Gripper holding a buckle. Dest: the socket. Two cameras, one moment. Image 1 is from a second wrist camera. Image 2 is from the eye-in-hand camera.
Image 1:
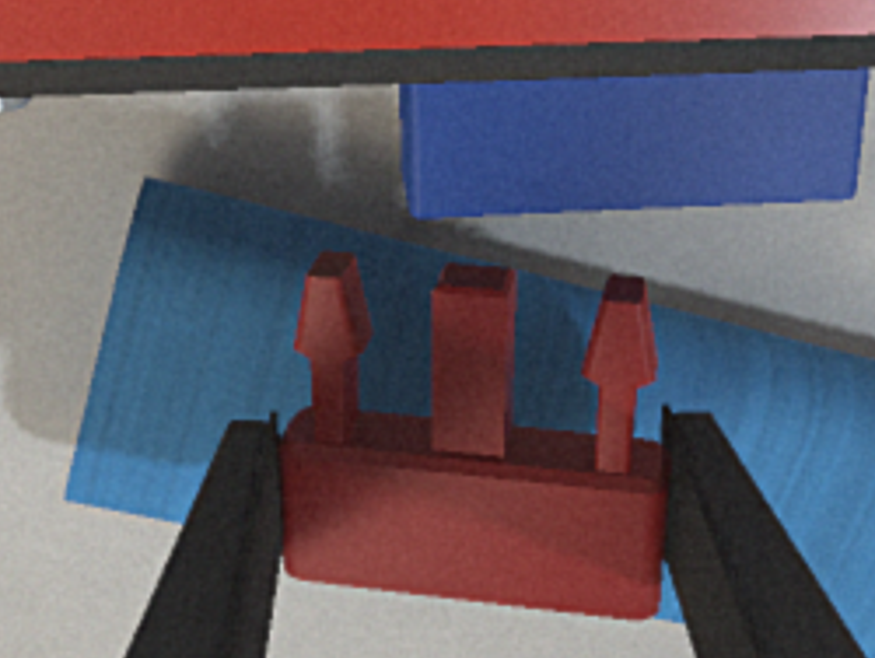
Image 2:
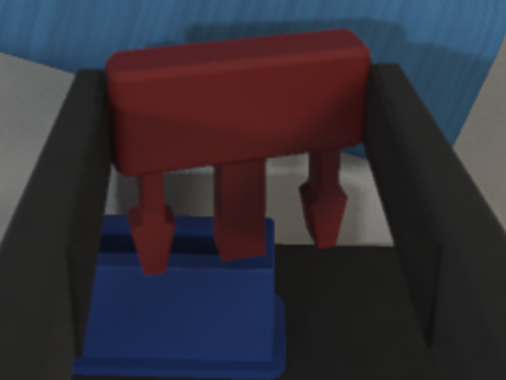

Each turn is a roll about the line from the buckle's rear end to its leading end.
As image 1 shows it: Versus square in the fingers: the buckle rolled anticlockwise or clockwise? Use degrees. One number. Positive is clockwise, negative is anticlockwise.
12
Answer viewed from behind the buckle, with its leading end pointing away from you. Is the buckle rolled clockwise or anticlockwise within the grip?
anticlockwise
